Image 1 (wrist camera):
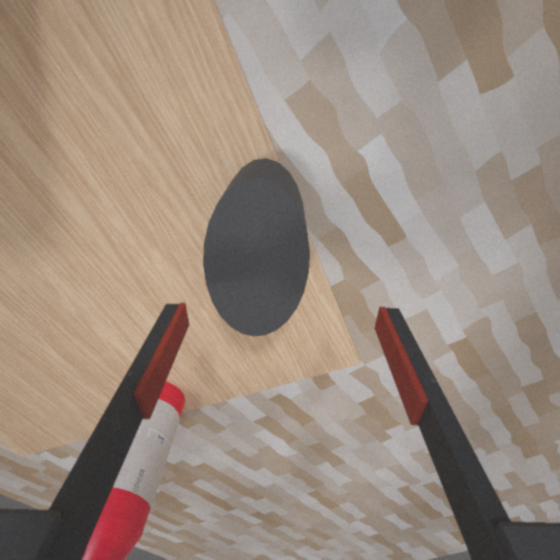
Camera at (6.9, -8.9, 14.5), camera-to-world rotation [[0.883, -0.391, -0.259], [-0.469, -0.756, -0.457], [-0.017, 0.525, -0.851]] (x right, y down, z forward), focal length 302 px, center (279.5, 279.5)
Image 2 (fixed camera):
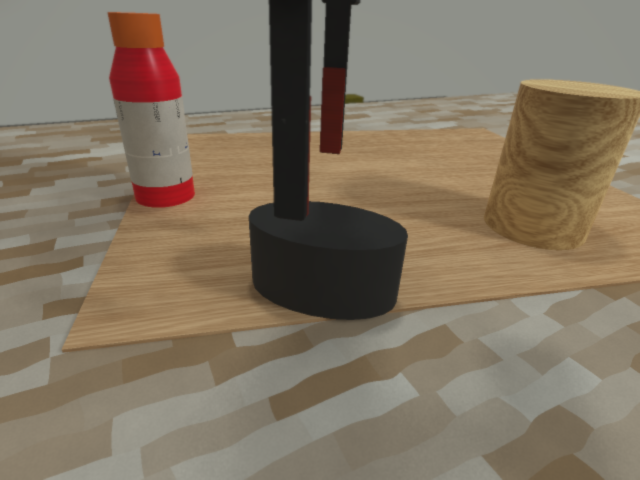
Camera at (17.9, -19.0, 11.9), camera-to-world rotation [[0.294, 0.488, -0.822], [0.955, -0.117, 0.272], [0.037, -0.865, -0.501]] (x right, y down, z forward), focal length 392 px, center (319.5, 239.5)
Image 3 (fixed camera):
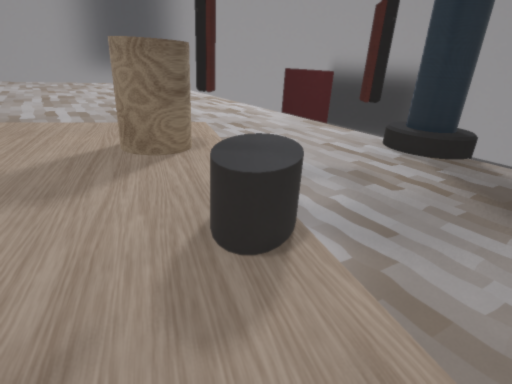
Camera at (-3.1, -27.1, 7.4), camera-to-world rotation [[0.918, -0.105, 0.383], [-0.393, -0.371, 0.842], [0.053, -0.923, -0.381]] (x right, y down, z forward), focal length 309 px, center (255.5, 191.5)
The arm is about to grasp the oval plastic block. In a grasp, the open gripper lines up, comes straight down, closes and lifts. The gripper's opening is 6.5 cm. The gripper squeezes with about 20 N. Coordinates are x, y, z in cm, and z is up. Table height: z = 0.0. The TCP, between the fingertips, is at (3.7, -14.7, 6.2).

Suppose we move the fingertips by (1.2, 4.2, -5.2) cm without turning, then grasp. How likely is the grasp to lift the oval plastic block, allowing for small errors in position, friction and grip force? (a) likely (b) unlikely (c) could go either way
b

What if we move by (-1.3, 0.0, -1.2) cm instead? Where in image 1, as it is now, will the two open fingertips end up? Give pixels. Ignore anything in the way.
(169, 307) and (336, 310)

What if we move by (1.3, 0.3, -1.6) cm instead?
(222, 268) and (397, 271)

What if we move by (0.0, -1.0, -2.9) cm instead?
(219, 288) and (366, 290)

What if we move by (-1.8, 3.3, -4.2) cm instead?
(134, 214) and (285, 216)
